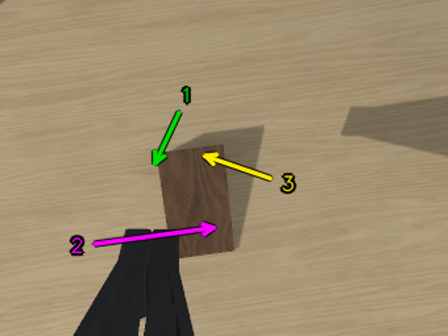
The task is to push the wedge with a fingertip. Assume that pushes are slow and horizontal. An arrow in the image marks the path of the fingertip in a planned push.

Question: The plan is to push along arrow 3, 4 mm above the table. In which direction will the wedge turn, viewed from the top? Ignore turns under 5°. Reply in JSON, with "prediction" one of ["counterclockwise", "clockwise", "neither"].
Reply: {"prediction": "counterclockwise"}
